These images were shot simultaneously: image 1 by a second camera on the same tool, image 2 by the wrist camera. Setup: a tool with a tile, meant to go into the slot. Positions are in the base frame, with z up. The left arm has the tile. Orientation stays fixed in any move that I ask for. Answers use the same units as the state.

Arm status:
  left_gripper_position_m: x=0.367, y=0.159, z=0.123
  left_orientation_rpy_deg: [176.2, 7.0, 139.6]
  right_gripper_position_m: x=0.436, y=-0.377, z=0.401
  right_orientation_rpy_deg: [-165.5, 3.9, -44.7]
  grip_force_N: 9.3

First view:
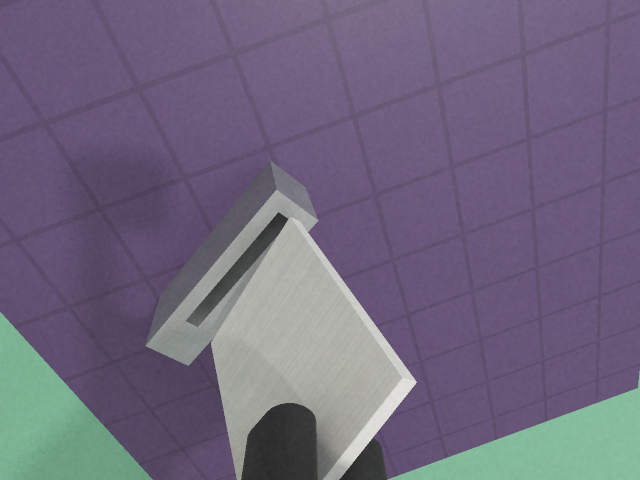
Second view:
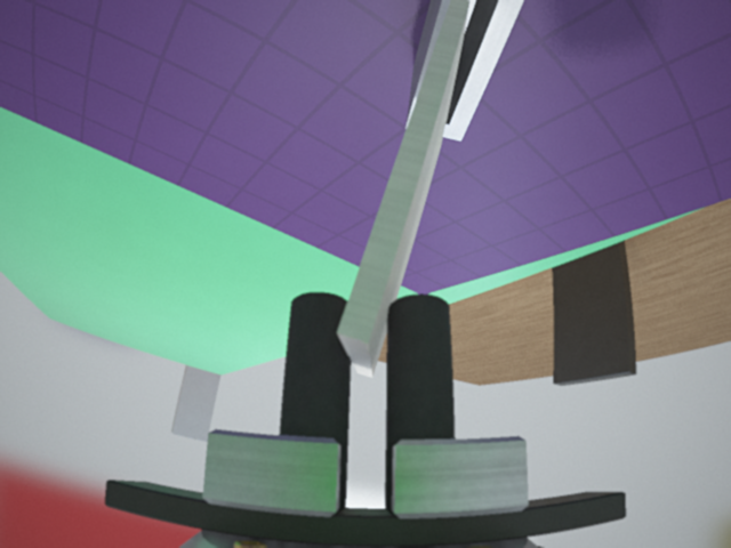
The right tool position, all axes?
x=0.436, y=-0.377, z=0.401

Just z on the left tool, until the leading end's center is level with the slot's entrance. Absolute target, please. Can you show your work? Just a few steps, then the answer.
Now at x=0.367, y=0.159, z=0.123
Move by x=0.000, y=0.000, z=-0.010
x: 0.367 + 0.000 = 0.367
y: 0.159 + 0.000 = 0.159
z: 0.123 - 0.010 = 0.113
Answer: x=0.367, y=0.159, z=0.113
